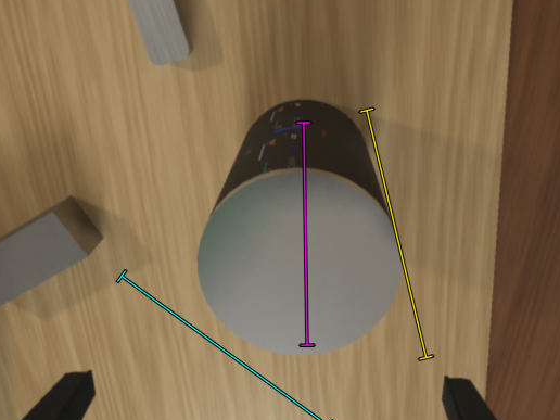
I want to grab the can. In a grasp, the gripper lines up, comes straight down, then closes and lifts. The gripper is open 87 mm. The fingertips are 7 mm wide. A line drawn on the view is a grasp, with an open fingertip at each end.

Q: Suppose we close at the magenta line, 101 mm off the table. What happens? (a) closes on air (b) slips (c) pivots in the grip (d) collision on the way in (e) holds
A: e
